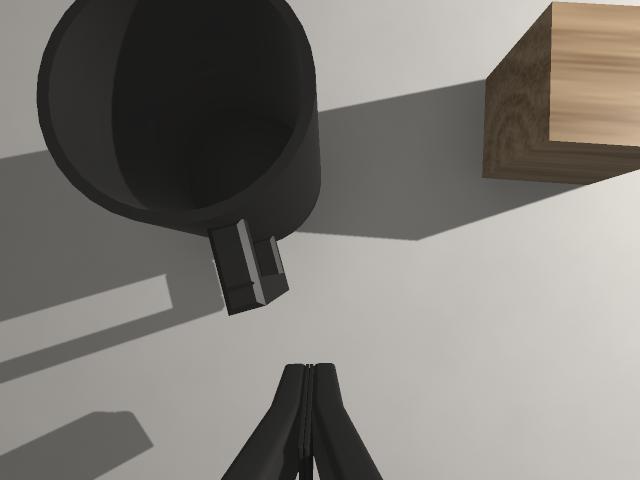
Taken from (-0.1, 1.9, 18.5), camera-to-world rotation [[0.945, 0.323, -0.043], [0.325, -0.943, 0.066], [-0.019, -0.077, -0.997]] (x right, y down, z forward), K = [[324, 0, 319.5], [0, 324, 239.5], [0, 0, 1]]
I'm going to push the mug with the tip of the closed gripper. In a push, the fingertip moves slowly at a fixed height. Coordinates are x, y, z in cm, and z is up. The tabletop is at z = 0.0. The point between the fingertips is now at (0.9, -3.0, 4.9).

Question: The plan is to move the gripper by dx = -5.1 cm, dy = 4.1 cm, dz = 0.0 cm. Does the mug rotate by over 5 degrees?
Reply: Yes.

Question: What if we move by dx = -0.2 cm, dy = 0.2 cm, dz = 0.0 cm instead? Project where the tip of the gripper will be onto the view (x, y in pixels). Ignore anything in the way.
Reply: (307, 380)

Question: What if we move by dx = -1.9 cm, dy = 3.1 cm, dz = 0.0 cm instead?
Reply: (292, 299)

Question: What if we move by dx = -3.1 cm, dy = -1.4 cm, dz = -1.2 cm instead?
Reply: (235, 384)

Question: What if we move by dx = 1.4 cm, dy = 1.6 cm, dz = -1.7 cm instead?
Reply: (351, 350)

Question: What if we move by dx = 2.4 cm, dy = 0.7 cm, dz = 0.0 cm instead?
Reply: (373, 392)

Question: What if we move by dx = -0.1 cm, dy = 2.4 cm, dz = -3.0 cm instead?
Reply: (328, 318)

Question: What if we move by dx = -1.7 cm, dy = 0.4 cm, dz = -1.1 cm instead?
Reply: (277, 356)
